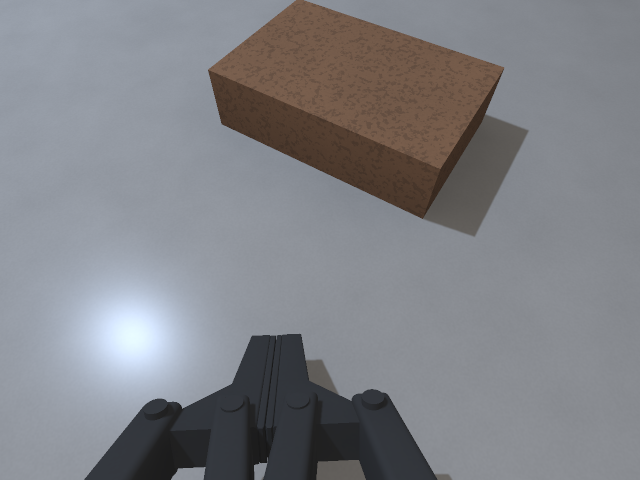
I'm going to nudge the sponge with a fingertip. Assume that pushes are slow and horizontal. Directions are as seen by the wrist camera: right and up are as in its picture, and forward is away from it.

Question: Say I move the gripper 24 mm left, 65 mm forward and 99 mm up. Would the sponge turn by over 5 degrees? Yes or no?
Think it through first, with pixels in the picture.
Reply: The push goes from (277, 349) to (236, 80).
In the picture, it goes mostly up.
The center of mass is at (354, 97). Projected to the push's height, it's at (353, 110).
The push's line passes left of the center of mass.
Pushing up, left of the center of mass, turns it clockwise.
Answer: Yes
